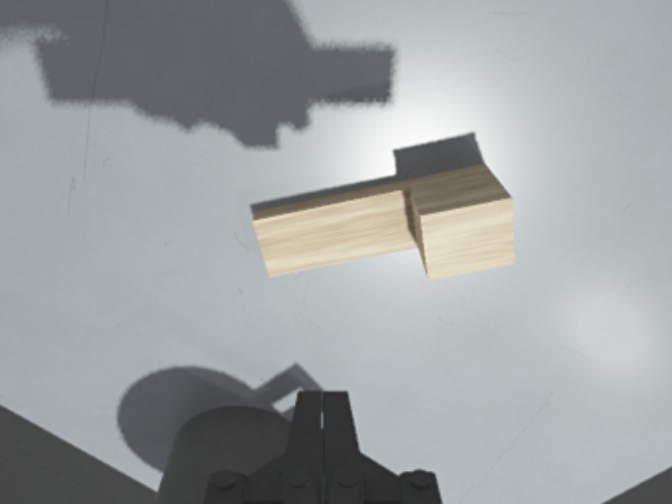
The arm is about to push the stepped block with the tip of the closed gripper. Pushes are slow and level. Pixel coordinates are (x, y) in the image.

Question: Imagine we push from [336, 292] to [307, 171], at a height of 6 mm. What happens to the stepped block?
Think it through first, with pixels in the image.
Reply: In the image, it goes mostly up.
The center of mass is at [413, 223]. Projected to the push's height, it's at [410, 215].
The push's line passes left of the center of mass.
Pushing up, left of the center of mass, turns it clockwise.
Answer: It slides, and turns clockwise by about 45° (seen from above).
